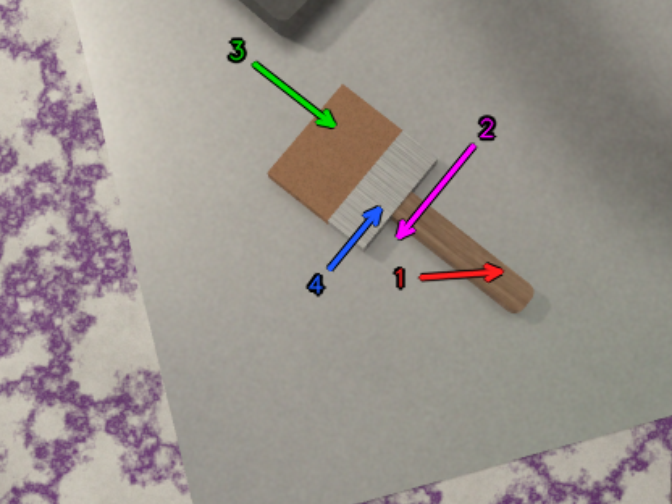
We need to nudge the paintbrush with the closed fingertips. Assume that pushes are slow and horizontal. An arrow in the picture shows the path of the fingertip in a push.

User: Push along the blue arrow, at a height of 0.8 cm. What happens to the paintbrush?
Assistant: It slides along with almost no turn.
